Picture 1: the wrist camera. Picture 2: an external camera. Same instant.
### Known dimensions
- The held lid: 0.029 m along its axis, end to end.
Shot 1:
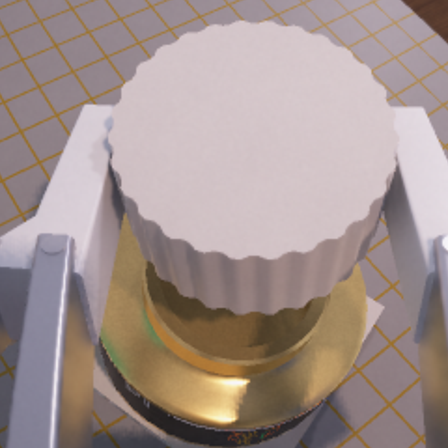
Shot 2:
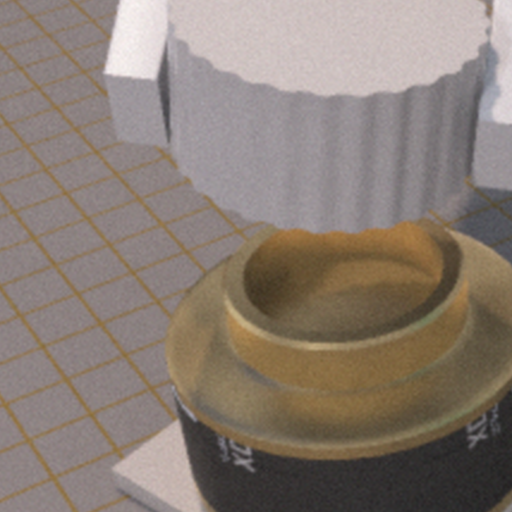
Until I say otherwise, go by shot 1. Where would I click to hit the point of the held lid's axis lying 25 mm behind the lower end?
(253, 137)
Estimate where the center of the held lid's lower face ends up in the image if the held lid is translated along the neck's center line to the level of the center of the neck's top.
(236, 257)
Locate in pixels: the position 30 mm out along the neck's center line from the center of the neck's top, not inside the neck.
(253, 223)
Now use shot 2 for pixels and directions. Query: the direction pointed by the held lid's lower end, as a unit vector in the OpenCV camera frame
[-0.09, 0.75, 0.66]
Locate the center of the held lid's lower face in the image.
(324, 144)
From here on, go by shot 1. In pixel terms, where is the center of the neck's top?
(238, 273)
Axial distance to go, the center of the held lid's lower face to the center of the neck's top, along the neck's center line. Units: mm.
34.1 mm
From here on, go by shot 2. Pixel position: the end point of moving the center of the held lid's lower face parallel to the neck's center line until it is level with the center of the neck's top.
(342, 283)
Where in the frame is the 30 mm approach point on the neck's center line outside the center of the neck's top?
(327, 148)
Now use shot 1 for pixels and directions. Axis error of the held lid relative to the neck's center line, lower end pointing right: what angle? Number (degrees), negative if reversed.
8.1
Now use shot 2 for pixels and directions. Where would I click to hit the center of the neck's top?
(343, 269)
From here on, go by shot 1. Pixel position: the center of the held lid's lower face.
(253, 197)
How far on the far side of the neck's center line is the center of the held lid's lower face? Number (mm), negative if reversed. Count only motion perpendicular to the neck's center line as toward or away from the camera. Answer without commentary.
4.6
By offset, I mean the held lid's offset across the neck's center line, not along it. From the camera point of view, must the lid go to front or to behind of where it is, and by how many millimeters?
To front, 4.6 mm
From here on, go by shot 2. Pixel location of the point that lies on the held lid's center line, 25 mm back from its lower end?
(329, 30)
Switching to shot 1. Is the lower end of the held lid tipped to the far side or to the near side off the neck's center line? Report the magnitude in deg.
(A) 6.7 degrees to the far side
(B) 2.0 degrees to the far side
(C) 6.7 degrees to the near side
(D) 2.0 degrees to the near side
B
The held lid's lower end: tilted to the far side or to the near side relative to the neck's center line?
Far side
